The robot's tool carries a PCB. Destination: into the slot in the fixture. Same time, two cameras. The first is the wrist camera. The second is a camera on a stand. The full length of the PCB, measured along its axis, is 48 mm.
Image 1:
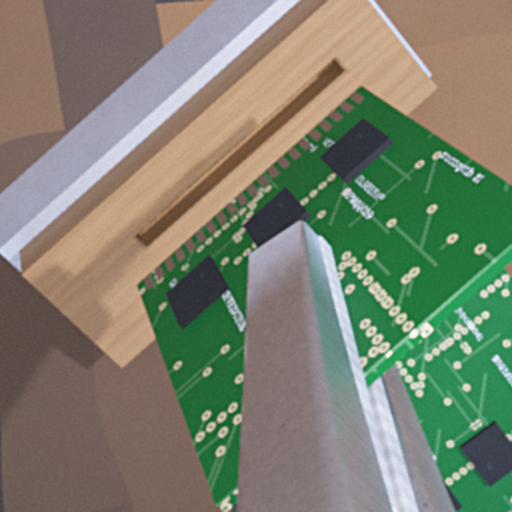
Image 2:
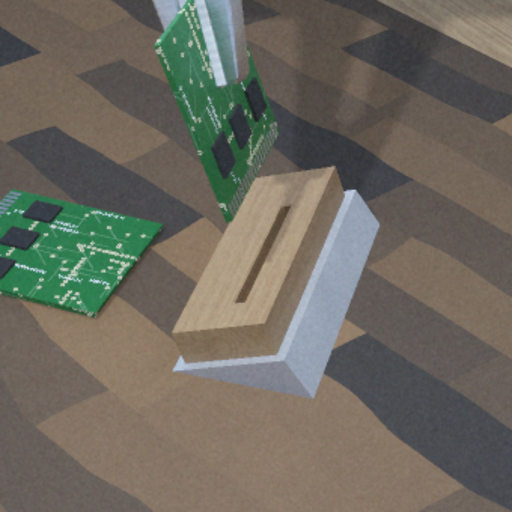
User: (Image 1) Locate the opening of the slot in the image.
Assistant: [240, 154]

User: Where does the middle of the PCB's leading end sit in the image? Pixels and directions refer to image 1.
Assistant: [251, 188]

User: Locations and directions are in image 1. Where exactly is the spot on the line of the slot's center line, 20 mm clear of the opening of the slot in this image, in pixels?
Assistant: [275, 196]

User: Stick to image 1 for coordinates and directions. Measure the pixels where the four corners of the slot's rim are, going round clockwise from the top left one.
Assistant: [135, 237], [335, 59], [345, 71], [146, 249]

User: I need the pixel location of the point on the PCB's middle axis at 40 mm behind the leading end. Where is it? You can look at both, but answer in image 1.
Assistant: [355, 323]

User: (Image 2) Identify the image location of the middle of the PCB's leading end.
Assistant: [254, 175]

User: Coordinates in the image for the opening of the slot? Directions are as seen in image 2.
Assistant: [263, 251]

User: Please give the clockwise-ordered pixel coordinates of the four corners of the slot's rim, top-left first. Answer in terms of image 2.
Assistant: [280, 205], [290, 204], [244, 301], [233, 302]

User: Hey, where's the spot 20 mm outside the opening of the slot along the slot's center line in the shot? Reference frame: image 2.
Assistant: [238, 187]

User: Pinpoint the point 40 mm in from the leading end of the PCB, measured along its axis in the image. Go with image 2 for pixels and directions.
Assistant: [199, 34]

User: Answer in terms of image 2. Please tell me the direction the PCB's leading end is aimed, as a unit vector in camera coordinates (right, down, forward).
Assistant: [0.31, 0.78, 0.54]

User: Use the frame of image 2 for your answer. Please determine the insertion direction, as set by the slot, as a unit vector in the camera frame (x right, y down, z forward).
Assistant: [0.30, 0.78, 0.55]

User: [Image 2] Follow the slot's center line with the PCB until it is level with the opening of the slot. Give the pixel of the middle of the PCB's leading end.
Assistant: [280, 245]

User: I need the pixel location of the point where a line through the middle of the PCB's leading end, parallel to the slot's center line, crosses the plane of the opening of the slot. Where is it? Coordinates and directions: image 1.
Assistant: [216, 143]

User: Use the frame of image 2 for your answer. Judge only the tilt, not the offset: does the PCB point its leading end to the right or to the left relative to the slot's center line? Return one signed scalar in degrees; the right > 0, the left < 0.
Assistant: +0.5

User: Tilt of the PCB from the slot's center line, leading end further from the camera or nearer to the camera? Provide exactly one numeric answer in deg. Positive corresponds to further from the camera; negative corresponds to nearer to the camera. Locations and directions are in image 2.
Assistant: -0.5
